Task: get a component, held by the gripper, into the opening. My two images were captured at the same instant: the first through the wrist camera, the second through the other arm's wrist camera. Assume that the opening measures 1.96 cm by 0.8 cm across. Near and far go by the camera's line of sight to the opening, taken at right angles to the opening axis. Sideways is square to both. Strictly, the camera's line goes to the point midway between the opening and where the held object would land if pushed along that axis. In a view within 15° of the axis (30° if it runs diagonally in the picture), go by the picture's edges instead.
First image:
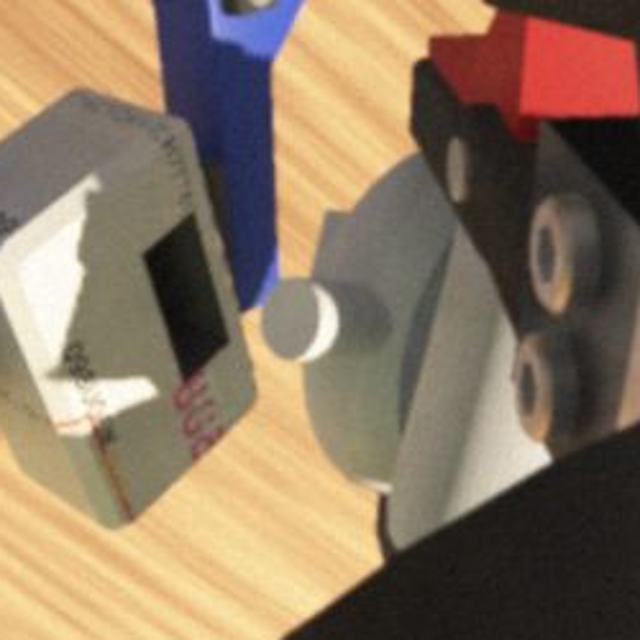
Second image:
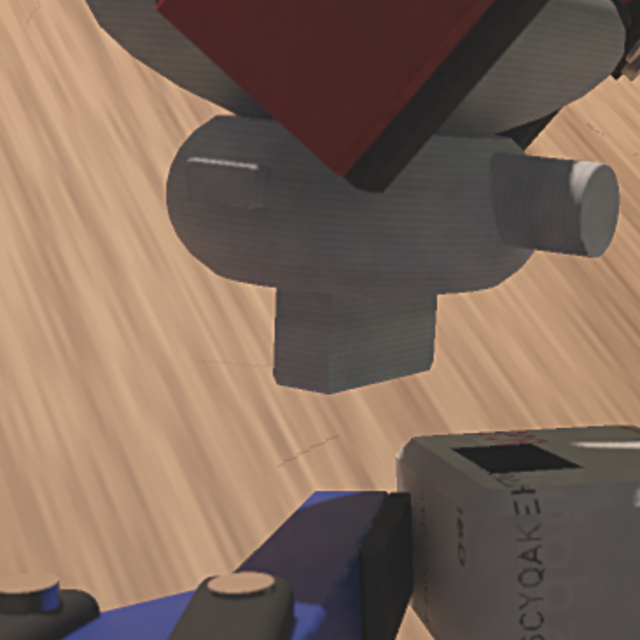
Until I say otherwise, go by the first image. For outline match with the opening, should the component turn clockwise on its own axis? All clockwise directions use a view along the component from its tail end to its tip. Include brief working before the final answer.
Across its tip, its midline runs from (306, 353) to (341, 213)
Matched to the opening, that would run from (341, 338) to (304, 225)
So it's rolled about 40° clockwise
=> no
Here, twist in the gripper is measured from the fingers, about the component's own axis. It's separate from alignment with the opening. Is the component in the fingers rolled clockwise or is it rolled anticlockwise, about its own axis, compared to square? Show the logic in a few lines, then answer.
Across its tip, its midline runs from (306, 353) to (341, 213)
Square in the fingers, that would run from (325, 349) to (321, 215)
So it's rolled about 22° clockwise
=> clockwise
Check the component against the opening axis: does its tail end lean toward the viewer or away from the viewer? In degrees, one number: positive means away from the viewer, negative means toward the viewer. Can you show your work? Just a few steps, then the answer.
If it were straight, the component would be seen about 58° from end-on
It's seen about 49° from end-on
Its tail end leans 58 - 49 = 9° toward the viewer, so its tip points away from the viewer
=> -9
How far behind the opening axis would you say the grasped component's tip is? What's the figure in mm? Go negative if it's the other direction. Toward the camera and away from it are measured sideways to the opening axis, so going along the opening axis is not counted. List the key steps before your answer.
The first image: tip at (323, 283), opening at (188, 300)
The second image: tip at (356, 377), opening at (512, 457)
Let g be the gap along the axis, d the offset away from the first image's camera, and s the offset downward in the first image
s ≈ -7.6 mm
In the first image it looks 12.9 mm out along the axis: 0.79 g + 0.61 d + 0.02 s = 12.9
In the second image it looks -13.8 mm across the axis (right is positive): -0.76 d + 0.66 s = -13.8
Solving: g = 7.6 mm, d = 11.6 mm
=> 11.6
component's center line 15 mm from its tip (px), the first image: (425, 320)
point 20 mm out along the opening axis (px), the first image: (335, 367)
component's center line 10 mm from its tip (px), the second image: (362, 265)
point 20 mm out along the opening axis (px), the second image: (505, 231)
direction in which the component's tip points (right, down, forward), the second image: [-0.09, 0.97, 0.24]
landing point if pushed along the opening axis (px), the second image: (360, 459)
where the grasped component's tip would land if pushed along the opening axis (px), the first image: (273, 263)
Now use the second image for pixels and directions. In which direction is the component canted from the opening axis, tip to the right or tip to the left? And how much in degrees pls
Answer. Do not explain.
6 degrees left
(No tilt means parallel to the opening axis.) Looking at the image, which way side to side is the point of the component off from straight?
Left
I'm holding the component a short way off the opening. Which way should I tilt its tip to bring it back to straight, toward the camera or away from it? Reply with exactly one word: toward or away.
toward
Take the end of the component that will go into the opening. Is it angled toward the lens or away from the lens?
Away from the lens
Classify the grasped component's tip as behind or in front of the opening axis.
behind
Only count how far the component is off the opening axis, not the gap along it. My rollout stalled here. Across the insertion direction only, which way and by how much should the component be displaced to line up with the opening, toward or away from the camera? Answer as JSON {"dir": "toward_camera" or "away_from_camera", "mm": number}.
{"dir": "toward_camera", "mm": 2.7}
